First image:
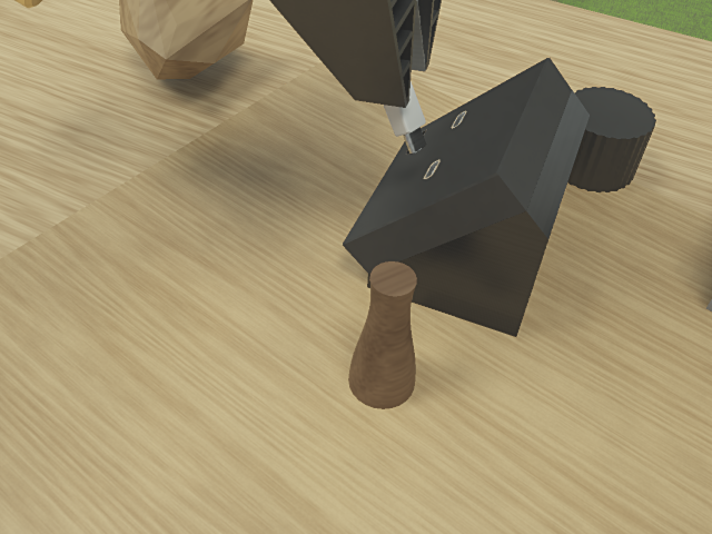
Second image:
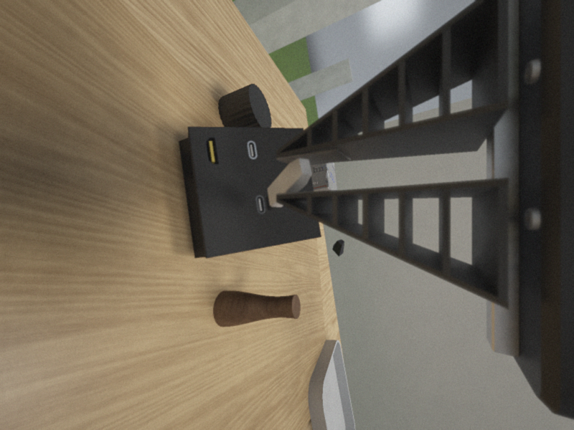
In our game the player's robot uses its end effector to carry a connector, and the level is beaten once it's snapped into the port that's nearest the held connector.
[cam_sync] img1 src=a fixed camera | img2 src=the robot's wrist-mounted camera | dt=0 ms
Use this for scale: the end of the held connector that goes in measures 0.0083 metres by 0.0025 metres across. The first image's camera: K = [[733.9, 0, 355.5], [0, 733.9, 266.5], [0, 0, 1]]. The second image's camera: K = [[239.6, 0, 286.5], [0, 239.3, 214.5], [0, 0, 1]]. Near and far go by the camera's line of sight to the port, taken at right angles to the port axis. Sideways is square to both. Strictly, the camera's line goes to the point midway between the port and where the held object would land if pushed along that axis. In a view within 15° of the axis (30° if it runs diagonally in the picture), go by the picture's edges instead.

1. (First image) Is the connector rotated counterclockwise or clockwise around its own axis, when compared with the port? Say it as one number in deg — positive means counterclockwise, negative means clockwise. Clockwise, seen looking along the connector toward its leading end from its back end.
-7
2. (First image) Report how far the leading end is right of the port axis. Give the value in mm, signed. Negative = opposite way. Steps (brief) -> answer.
Leading end at (418, 149), port at (432, 169)
Gap along the axis ≈ 9.0 mm
Pushed straight in, it lands at (434, 169)
Its miss has a component of 2.2 px right
Scale that way ≈ 3.01 px/mm
Offset = 2.2 / 3.01 = 0.7 mm
Final answer: 0.7
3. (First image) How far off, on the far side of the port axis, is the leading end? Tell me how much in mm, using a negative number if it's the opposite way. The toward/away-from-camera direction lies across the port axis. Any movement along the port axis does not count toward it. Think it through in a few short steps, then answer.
The first image: leading end at (418, 149), port at (432, 169)
The second image: leading end at (268, 203), port at (260, 204)
Let g be the gap along the axis, d the offset away from the first image's camera, and s the offset to the right in the first image
s ≈ 0.7 mm
In the first image it looks 7.9 mm out along the axis: 0.95 g + 0.31 d = 7.9
In the second image it looks 1.6 mm across the axis (down is positive): -0.97 d - 0.26 s = 1.6
Solving: g = 8.9 mm, d = -1.8 mm
Final answer: -1.8
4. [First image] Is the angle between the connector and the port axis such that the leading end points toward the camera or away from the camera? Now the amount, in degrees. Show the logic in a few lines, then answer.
If it were straight, the connector would be seen about 74° from end-on
It's seen about 80° from end-on
Its back end leans 80 - 74 = 6° away from the camera, so its leading end points toward the camera
Final answer: 6° toward
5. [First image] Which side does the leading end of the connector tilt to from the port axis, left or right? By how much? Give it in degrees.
18° left
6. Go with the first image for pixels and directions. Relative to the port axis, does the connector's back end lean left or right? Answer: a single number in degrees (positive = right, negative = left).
18
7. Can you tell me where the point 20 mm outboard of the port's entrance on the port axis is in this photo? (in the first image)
(395, 124)
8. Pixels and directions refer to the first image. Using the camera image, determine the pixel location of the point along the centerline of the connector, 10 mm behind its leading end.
(407, 121)
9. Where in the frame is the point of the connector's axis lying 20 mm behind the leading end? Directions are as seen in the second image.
(286, 185)
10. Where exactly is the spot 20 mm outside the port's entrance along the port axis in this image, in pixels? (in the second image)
(271, 198)
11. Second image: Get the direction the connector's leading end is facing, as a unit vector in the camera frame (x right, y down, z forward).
[-0.47, 0.38, 0.79]
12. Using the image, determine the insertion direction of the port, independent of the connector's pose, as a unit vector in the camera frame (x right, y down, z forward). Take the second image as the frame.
[-0.37, 0.11, 0.92]
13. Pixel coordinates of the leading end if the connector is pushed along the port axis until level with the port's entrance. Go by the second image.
(263, 206)
